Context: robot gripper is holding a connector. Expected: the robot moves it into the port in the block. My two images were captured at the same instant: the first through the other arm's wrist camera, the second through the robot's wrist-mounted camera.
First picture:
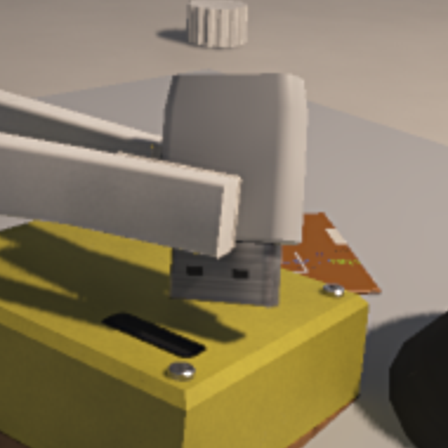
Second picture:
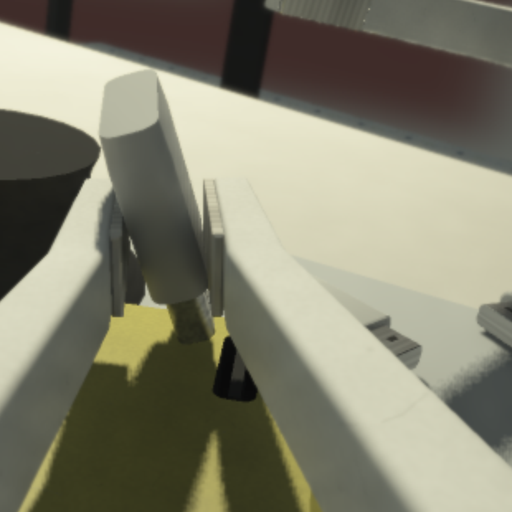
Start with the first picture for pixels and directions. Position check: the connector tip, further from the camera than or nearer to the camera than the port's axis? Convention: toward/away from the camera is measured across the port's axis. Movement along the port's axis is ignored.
further
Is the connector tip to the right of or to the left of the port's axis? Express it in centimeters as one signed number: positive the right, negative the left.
1.15
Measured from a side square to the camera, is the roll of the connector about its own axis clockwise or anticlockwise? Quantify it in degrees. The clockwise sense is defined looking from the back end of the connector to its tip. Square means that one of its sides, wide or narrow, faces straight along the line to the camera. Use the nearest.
22.8 degrees clockwise
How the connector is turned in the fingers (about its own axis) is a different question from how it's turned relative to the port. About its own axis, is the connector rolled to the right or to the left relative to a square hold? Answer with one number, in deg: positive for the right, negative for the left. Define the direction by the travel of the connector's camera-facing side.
1.3
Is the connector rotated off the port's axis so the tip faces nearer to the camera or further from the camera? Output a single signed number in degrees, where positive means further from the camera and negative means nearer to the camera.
-20.8
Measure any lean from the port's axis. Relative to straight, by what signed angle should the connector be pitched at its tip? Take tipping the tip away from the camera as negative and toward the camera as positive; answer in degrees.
-20.8°
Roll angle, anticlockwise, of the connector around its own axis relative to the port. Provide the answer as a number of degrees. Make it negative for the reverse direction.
11.1
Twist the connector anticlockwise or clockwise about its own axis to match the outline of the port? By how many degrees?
11.1 degrees clockwise
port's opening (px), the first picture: [153, 334]
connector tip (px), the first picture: [222, 302]
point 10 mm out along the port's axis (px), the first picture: [158, 279]
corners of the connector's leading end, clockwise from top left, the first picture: [164, 298], [179, 298], [281, 307], [269, 307]
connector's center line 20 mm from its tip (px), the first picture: [229, 187]
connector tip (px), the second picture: [193, 306]
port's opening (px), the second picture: [239, 365]
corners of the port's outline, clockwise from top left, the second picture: [225, 333], [264, 339], [255, 404], [210, 396]
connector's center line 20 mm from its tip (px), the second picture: [163, 210]
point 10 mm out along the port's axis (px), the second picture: [244, 311]
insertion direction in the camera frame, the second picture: [-0.05, 0.96, 0.29]
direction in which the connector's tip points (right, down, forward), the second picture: [0.27, 0.86, 0.43]
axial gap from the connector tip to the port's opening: 0.57 cm
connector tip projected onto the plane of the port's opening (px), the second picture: [191, 335]
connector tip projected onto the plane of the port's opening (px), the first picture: [219, 333]
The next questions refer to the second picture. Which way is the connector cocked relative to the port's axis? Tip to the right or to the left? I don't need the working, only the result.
right
